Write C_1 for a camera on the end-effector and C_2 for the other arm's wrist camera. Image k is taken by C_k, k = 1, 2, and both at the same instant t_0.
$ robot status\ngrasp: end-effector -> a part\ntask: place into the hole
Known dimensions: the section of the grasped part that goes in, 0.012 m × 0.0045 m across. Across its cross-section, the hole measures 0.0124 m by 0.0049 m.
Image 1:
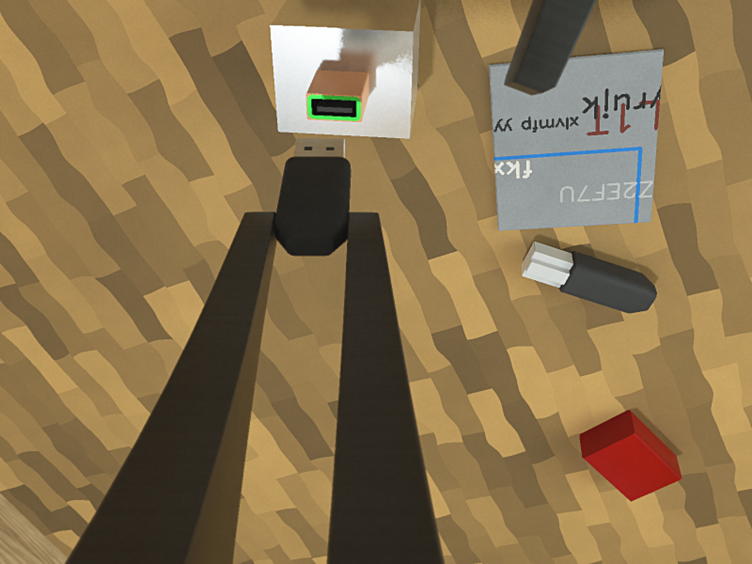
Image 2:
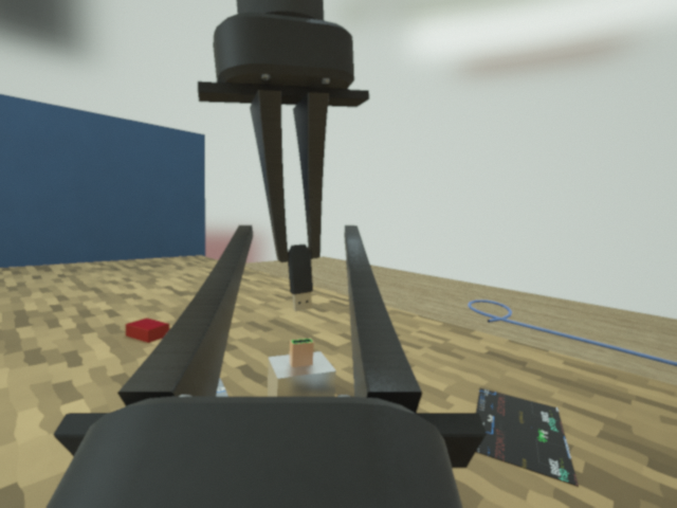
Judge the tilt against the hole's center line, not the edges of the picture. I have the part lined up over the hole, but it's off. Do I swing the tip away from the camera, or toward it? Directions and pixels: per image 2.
Toward the camera.

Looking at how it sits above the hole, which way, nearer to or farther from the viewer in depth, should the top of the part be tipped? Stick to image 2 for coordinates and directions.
Away from the viewer

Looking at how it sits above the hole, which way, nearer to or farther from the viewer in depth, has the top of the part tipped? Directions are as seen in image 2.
Toward the viewer

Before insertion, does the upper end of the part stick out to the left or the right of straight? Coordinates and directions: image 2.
left
